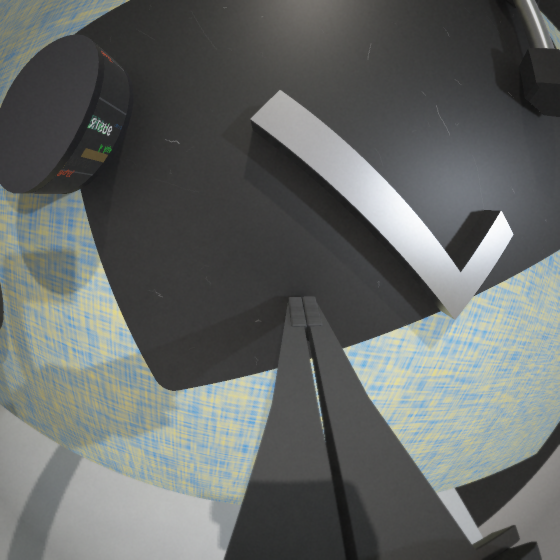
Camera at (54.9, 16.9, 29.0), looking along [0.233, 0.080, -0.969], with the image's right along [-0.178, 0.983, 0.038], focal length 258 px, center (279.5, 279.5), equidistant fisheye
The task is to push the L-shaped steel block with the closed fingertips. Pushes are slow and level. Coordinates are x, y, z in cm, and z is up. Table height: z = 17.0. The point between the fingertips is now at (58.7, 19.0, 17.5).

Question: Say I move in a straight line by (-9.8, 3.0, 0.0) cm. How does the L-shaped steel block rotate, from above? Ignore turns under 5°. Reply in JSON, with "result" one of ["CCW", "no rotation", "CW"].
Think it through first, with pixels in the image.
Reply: The push goes from (301, 304) to (396, 122).
In the image, it goes mostly up.
The center of mass is at (413, 223).
The push's line passes left of the center of mass.
Pushing up, left of the center of mass, turns it clockwise.
Answer: {"result": "CW"}
